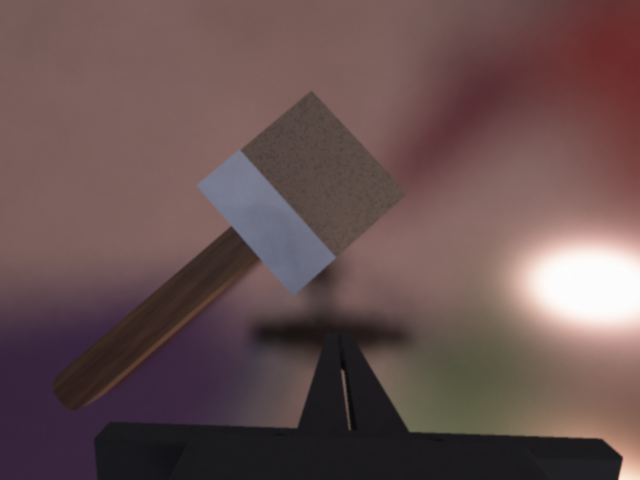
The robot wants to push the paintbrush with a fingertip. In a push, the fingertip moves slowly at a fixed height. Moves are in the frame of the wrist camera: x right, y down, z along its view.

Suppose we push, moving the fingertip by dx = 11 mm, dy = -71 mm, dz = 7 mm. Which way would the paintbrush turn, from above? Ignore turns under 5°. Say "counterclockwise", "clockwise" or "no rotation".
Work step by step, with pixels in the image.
The push goes from [338, 336] to [359, 184].
In the image, it goes mostly up.
The center of mass is at [257, 232].
The push's line passes right of the center of mass.
Pushing up, right of the center of mass, turns it counterclockwise.
Answer: counterclockwise
